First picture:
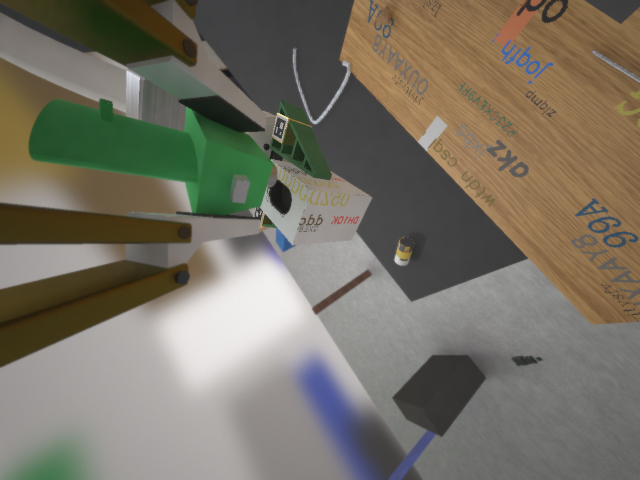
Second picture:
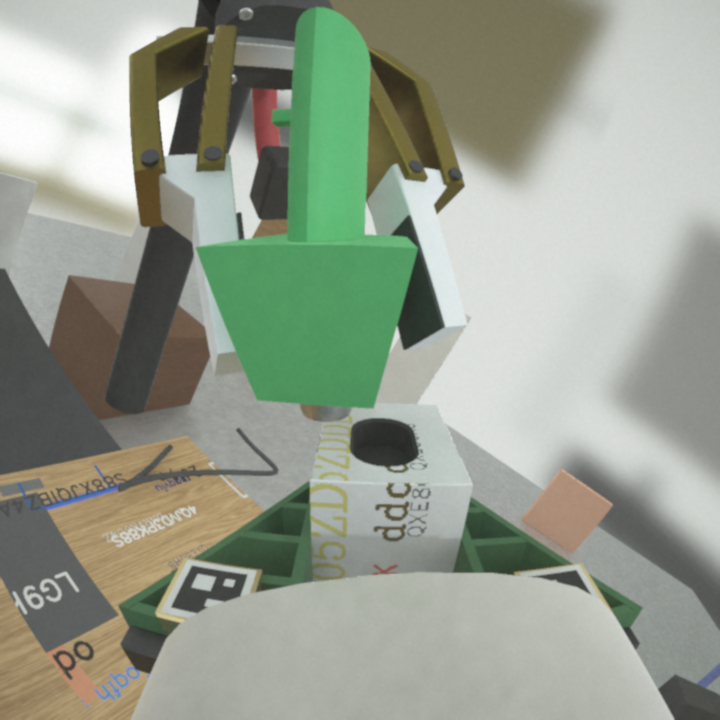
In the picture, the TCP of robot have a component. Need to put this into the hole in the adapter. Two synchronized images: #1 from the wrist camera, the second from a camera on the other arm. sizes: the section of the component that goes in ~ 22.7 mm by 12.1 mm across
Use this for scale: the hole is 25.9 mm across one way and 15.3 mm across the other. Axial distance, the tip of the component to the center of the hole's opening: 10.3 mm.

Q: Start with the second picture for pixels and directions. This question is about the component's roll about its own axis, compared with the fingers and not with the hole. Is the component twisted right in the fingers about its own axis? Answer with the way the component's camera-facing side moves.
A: no

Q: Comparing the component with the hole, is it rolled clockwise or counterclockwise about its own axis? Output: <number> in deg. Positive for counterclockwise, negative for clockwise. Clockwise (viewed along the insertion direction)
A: -4.2

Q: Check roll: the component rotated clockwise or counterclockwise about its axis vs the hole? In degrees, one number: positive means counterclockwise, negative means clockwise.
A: -4.2

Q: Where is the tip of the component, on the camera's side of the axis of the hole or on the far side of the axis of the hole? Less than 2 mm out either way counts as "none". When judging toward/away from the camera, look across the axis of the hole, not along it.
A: none

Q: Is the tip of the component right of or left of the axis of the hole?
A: left

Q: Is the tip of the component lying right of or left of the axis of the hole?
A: left

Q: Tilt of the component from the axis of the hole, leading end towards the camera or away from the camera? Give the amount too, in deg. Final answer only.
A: 4.8 deg away

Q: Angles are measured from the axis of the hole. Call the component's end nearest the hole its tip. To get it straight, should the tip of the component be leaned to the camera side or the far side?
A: Lean it 4.8° to the camera side.
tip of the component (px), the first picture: (269, 172)
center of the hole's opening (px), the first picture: (279, 196)
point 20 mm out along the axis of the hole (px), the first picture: (248, 194)
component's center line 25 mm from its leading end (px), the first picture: (223, 162)
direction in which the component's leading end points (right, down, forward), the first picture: [0.79, 0.01, 0.61]
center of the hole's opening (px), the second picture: (383, 439)
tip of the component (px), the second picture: (329, 400)
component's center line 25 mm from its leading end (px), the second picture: (329, 300)
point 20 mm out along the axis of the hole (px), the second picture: (388, 364)
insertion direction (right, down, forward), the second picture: [-0.05, 0.96, 0.27]
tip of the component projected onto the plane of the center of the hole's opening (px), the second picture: (329, 438)
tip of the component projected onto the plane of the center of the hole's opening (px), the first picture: (285, 174)
